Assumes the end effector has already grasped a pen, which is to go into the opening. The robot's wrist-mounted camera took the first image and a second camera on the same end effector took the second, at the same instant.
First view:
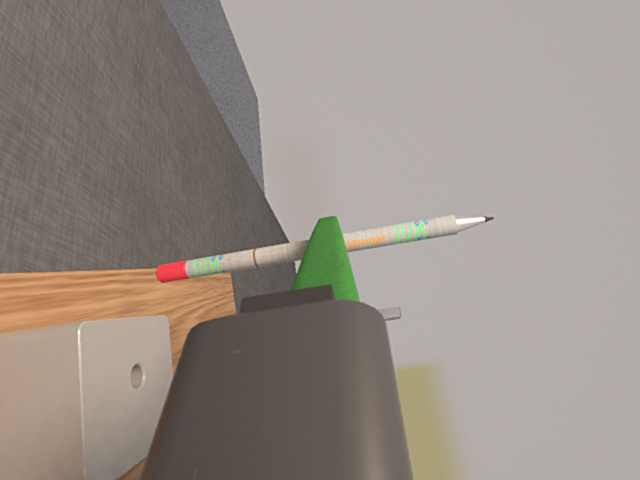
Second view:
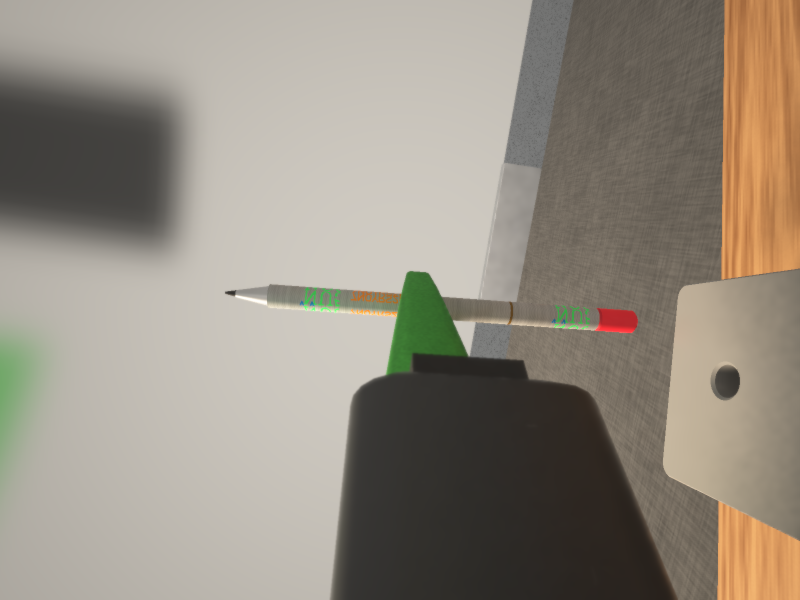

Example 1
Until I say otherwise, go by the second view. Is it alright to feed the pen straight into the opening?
No. Swing the pen's back end 4° toward the top of the picture, pivoting on its leading end. Move the pen 14 mm toward the bottom of the picture and 41 mm toward the viewer. Then guide it straight in.
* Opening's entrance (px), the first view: (138,376)
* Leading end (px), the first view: (160,274)
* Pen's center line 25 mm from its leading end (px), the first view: (212,265)
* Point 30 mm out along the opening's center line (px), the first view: (212,365)
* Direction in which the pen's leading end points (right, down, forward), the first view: [-0.98, 0.17, 0.13]
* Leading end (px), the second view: (633,321)
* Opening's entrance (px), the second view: (724,380)
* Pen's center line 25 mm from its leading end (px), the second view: (565,317)
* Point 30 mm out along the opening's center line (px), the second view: (617,366)
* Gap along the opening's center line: 4 mm
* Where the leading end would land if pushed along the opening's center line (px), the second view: (642,323)
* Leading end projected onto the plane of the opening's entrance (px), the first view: (152,275)
